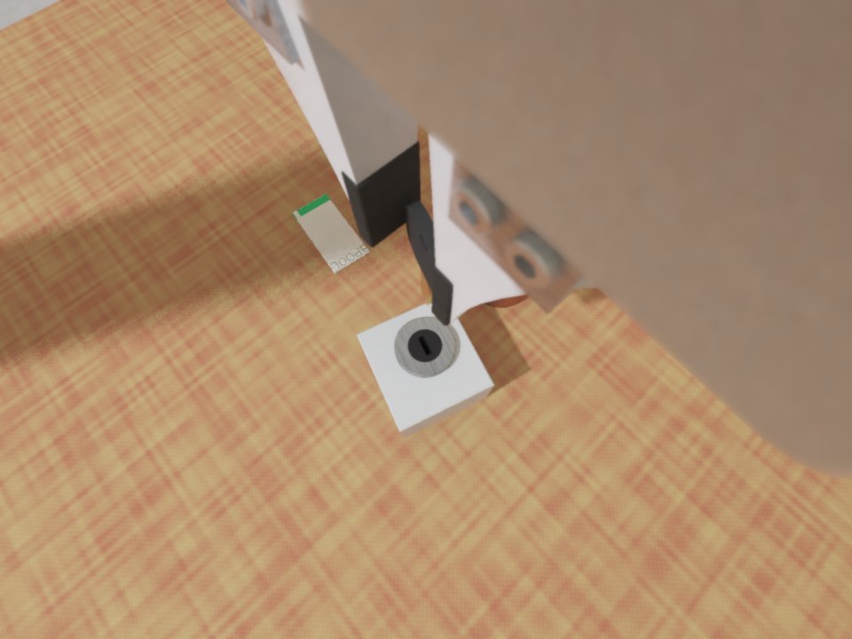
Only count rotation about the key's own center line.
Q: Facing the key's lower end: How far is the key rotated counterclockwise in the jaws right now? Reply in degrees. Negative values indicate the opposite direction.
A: 18

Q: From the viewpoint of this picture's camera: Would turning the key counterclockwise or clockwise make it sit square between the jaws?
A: counterclockwise

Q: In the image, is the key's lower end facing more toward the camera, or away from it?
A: away
